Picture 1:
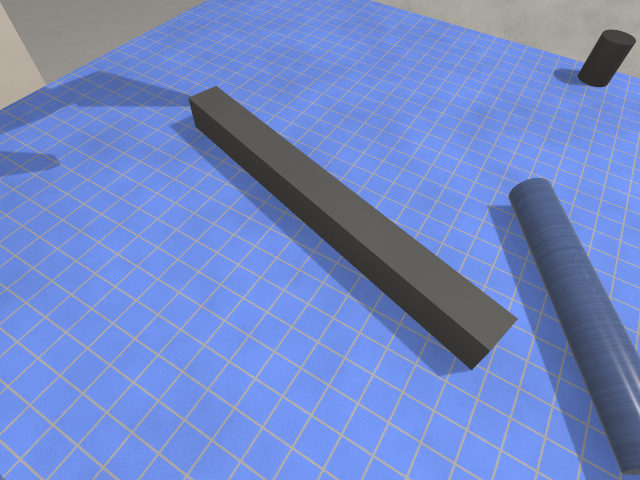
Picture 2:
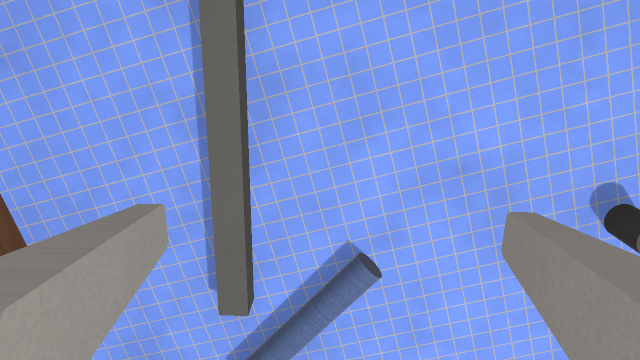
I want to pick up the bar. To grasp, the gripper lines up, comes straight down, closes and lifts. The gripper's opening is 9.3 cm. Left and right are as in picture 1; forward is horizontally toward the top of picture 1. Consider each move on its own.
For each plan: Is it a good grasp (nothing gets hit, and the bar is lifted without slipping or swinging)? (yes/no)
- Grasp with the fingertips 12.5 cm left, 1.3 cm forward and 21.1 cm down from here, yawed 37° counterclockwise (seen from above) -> no
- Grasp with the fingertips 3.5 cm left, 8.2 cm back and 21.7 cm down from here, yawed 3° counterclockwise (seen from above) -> yes
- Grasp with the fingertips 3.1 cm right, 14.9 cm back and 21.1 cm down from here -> yes
